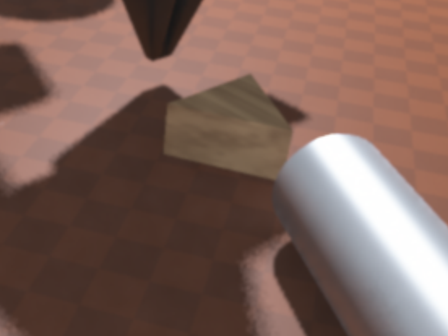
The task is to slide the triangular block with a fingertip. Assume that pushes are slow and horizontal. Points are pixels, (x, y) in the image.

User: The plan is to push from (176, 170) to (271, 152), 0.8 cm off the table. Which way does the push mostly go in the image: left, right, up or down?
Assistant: right

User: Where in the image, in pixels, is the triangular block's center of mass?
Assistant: (233, 126)

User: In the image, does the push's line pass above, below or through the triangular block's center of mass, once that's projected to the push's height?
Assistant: Below it

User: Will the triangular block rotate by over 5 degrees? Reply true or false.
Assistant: true
